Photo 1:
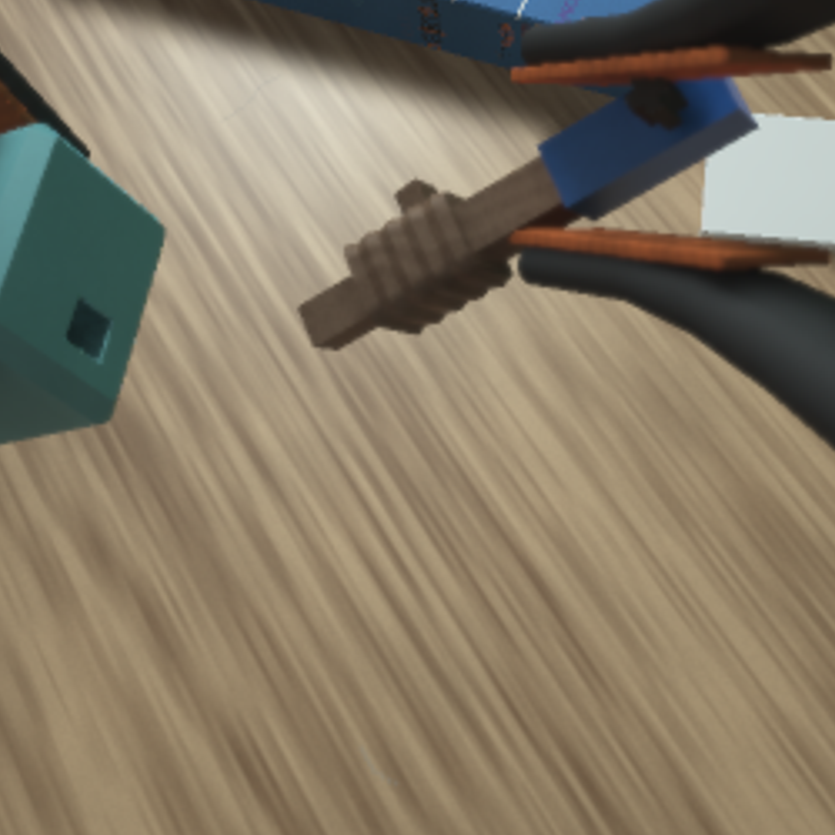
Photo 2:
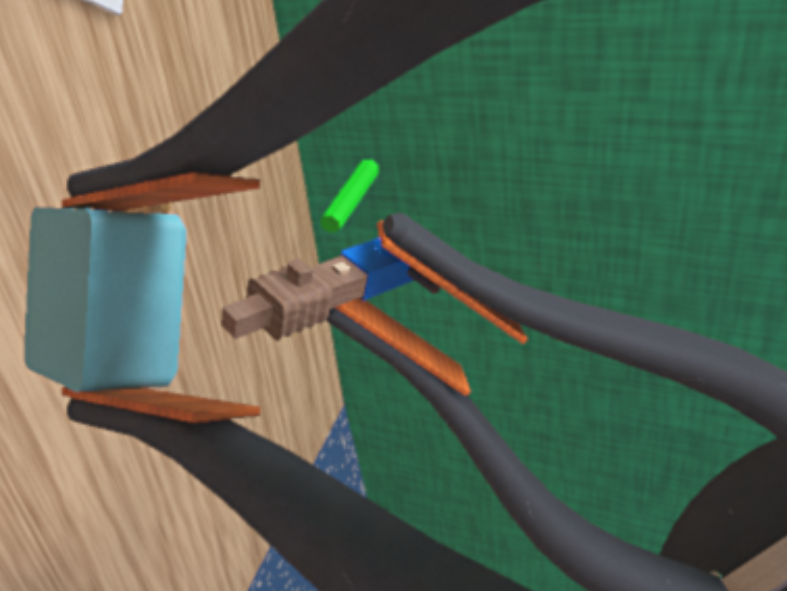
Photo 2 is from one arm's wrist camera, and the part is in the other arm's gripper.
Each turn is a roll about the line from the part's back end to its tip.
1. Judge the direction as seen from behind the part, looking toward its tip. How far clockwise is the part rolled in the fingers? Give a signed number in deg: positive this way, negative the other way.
13
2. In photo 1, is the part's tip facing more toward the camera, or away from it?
Away
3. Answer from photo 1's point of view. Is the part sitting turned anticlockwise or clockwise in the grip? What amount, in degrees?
Clockwise, 13°
